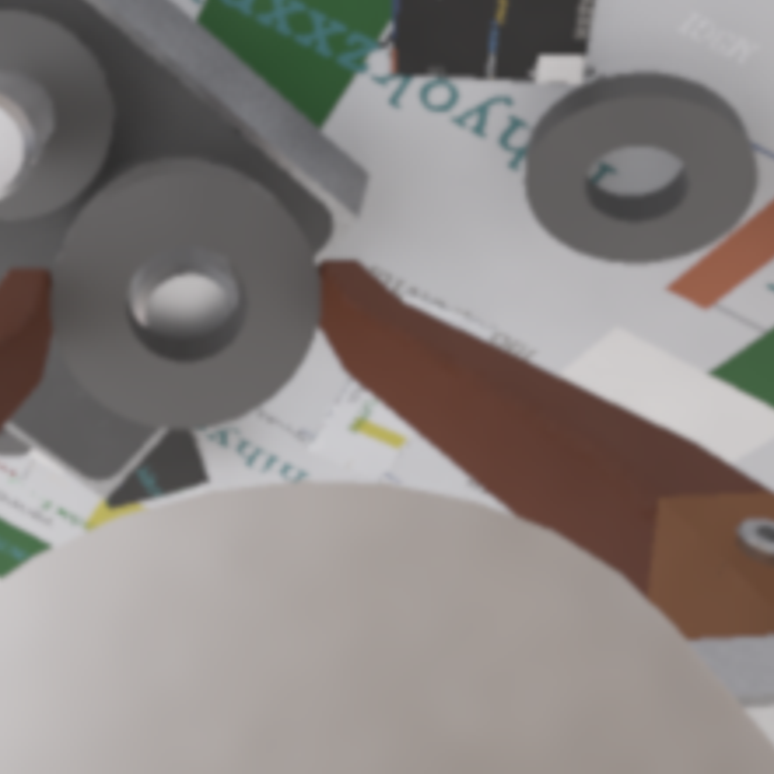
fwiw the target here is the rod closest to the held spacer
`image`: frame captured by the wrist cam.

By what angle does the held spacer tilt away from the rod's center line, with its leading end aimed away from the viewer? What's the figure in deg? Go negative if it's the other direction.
0
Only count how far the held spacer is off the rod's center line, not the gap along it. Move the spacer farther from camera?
Yes
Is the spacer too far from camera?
No
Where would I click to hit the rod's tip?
(189, 317)
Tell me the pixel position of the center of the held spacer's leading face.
(183, 285)
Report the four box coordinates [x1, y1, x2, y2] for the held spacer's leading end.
[56, 160, 309, 402]
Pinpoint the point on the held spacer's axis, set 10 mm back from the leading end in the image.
(186, 303)
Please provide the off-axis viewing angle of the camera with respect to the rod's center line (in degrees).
21 degrees
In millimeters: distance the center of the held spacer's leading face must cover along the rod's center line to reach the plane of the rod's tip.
1 mm
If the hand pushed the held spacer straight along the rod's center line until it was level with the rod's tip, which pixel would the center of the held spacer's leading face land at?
(183, 283)
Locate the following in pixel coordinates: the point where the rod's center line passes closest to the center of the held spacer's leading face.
(189, 320)
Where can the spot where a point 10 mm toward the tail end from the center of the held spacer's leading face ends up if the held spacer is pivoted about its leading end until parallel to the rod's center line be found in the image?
(186, 303)
